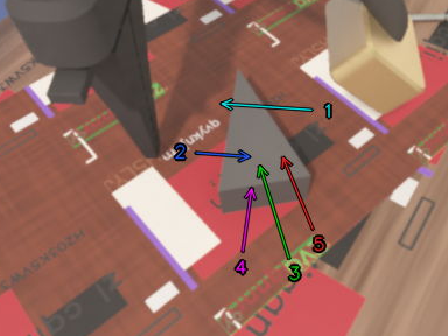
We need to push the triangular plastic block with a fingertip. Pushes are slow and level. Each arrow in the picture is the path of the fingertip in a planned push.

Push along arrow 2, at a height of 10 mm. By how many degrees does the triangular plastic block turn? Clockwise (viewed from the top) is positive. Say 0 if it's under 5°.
0
